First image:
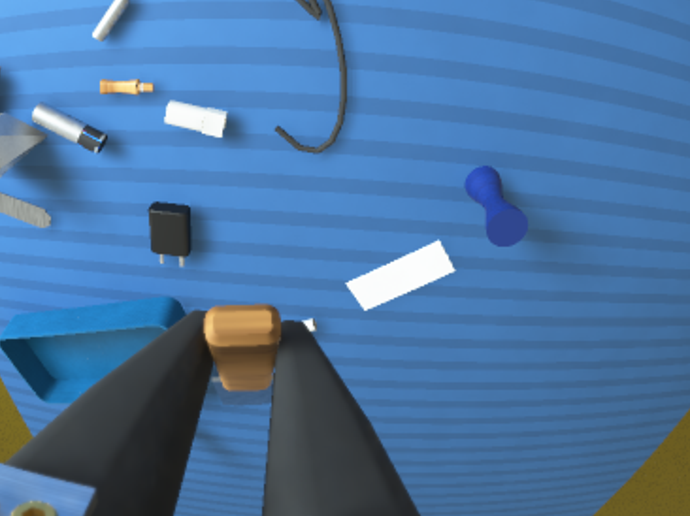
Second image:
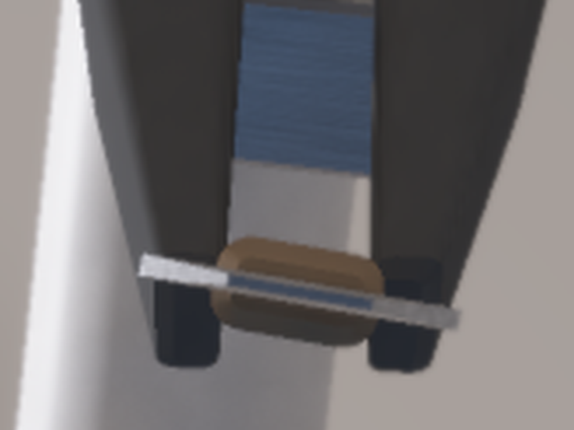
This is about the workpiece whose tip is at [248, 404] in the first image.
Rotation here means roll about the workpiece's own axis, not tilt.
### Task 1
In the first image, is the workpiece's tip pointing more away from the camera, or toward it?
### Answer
away
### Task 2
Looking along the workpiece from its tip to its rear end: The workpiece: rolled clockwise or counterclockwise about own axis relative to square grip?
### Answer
clockwise
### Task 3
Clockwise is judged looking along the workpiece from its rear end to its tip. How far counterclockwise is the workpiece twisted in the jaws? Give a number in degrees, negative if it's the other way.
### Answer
+9
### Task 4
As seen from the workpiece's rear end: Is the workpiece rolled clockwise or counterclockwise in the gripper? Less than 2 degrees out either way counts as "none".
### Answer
counterclockwise
